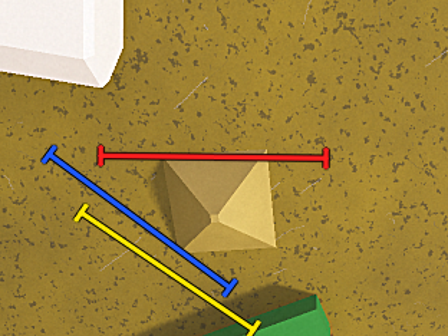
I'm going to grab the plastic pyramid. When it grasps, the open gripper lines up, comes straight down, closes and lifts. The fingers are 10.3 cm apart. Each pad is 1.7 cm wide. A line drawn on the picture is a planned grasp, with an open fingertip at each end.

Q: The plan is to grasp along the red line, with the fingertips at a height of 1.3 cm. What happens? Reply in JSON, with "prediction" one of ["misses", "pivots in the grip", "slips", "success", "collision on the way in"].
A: {"prediction": "misses"}
